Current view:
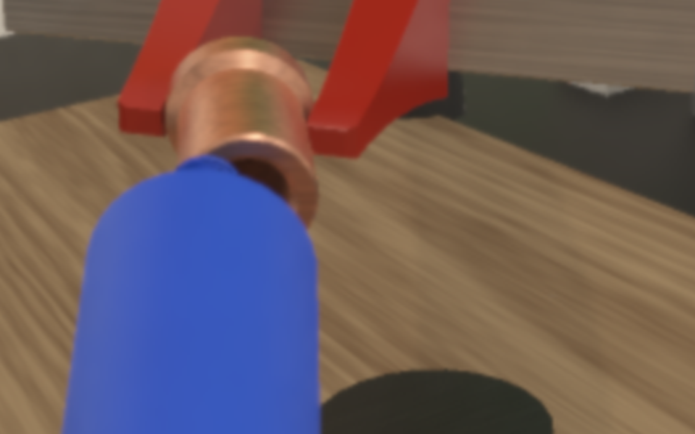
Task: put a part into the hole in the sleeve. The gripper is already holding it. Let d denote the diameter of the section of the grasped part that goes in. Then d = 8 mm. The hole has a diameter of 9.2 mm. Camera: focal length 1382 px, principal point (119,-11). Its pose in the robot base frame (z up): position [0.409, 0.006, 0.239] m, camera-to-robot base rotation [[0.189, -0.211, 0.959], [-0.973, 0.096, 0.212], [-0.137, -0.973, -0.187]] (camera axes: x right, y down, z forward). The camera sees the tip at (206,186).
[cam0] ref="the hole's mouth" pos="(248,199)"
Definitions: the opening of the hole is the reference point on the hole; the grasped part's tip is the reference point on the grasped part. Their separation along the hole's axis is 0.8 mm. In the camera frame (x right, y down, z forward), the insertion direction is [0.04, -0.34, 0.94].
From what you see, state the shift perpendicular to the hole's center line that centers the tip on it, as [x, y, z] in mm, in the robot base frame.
[1.0, -4.3, -2.5]

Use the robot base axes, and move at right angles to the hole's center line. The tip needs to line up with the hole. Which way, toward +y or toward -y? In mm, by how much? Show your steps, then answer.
Move to the right ≈ 4.5 mm, along [0.14, -0.99, -0.05]
Move further from the camera ≈ 2.3 mm, along [0.14, 0.07, -0.99]
y: 4.5 × -0.99 + 2.3 × 0.07 = -4.3 mm
=> -y, 4.3 mm

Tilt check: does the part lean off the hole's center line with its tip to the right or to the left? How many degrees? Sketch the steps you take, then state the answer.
Tip at (206,186)
30 mm back along its center line: (195,349)
If it were straight, that would be at (212,349)
The difference has a component of 16.9 px to the left
At about 11.41 px/mm, that's 16.9 / 11.41 = 1.5 mm
Its back end leans asin(1.5 / 30) = 3° that way, so its tip points to the right
=> Right, 3°

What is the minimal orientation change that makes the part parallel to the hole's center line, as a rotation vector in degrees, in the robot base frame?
[0, 0, 3]

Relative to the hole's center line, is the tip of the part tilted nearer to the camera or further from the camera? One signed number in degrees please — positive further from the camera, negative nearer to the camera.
0

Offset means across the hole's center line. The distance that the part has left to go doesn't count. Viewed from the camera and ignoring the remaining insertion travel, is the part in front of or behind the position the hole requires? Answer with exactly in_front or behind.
in_front

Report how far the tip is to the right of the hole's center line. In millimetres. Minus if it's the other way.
-4.5

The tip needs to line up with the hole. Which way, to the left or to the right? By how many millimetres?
Right, 4.5 mm
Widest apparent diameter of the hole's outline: 84 px
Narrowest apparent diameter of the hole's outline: 74 px
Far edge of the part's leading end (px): (208,217)
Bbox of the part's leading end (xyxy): [170, 154, 241, 217]
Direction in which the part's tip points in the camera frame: [0.09, -0.34, 0.93]
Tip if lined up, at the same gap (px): (249,202)
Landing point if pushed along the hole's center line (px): (205,183)
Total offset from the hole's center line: 5.1 mm
